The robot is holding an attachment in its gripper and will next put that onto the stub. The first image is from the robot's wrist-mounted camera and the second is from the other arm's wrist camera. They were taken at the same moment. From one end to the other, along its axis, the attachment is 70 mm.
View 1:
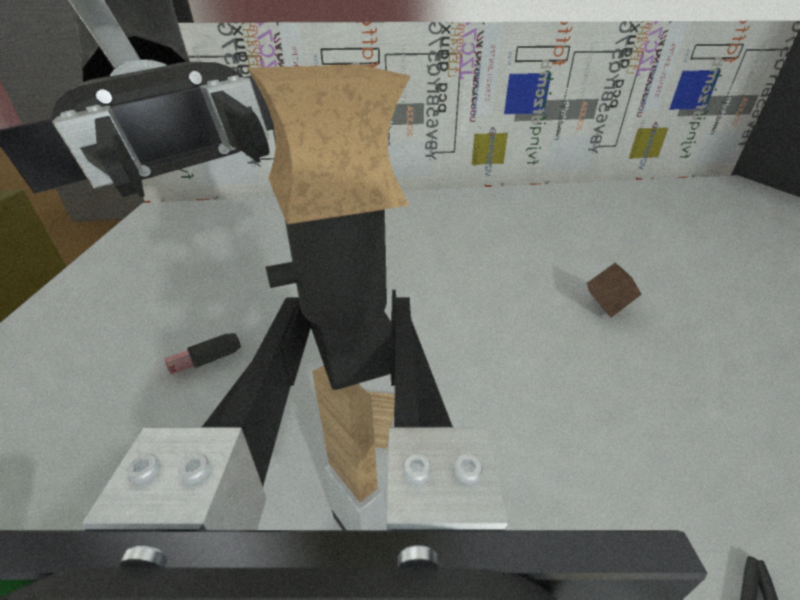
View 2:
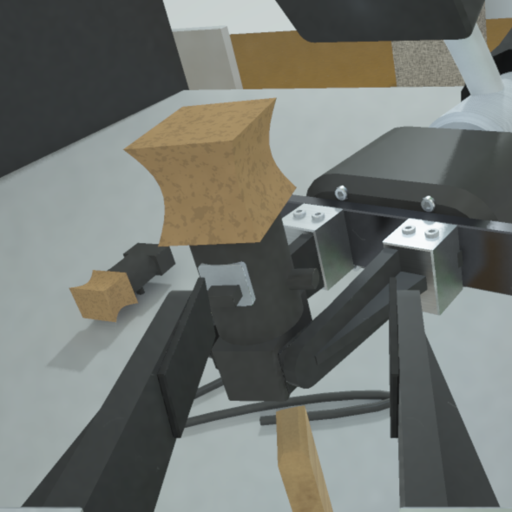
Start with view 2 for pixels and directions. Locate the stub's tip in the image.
(290, 429)

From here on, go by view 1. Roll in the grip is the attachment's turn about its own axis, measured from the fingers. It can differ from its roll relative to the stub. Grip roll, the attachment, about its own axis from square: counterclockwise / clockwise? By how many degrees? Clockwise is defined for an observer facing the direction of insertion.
22° counterclockwise

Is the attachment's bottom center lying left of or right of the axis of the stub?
Right

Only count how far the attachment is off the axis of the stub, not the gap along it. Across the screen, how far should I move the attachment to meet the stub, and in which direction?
3.7 mm to the left

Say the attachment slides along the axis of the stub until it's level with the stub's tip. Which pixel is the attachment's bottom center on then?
(353, 390)

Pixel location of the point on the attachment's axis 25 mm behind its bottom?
(341, 273)

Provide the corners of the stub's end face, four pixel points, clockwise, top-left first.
(319, 367), (331, 361), (362, 390), (349, 398)

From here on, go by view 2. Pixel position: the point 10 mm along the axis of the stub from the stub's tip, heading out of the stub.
(282, 403)

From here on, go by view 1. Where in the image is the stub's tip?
(340, 378)

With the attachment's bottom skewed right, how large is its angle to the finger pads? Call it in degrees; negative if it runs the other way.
0

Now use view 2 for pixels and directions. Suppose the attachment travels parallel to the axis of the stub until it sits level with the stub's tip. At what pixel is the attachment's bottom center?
(288, 413)

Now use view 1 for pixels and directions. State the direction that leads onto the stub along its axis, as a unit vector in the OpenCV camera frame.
[0.01, 0.83, 0.56]

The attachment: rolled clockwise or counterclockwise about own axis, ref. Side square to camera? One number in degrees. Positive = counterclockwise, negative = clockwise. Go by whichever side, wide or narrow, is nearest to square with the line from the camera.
12

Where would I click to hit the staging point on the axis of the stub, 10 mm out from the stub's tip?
(337, 356)

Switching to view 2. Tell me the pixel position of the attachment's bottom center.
(274, 365)

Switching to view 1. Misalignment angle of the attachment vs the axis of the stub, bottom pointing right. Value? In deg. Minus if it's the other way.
0

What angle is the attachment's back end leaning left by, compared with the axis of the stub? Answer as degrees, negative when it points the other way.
0

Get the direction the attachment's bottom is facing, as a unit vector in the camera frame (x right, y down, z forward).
[0.00, 0.82, 0.57]

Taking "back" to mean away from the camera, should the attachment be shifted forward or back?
back

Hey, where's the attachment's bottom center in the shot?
(348, 347)

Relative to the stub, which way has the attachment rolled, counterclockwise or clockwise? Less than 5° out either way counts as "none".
Clockwise

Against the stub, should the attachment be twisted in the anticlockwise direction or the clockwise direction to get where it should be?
anticlockwise
